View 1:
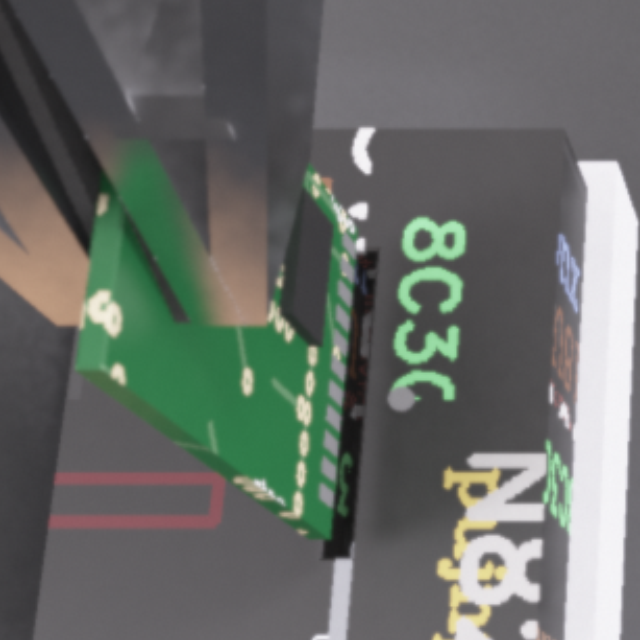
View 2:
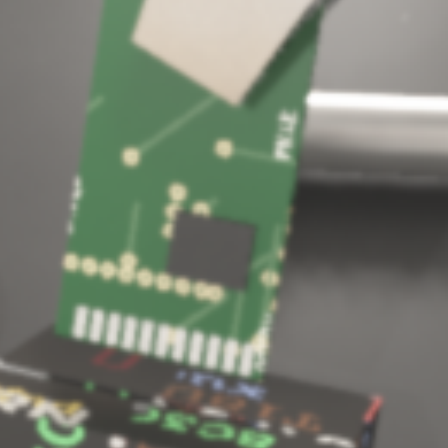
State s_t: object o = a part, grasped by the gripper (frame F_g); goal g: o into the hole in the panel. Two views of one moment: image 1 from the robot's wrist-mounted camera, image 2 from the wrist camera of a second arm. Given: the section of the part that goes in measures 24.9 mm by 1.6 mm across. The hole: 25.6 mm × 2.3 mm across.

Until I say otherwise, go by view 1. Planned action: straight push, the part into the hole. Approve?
Yes. It's lined up and straight, so push it straight in.
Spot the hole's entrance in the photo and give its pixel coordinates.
(349, 399)
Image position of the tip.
(334, 381)
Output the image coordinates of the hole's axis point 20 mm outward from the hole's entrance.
(275, 323)
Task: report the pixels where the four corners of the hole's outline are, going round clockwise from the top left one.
(349, 249), (376, 249), (349, 557), (321, 557)
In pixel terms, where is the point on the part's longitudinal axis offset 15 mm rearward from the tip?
(278, 322)
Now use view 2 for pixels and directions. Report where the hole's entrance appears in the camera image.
(151, 399)
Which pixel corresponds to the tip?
(157, 356)
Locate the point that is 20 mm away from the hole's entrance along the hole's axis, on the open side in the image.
(177, 232)
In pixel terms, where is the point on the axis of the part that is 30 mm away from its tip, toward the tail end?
(196, 102)
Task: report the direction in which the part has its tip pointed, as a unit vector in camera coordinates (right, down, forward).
[-0.14, 0.98, 0.11]
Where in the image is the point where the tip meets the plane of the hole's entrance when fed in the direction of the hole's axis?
(150, 400)
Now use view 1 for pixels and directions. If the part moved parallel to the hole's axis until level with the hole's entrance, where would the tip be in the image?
(352, 399)
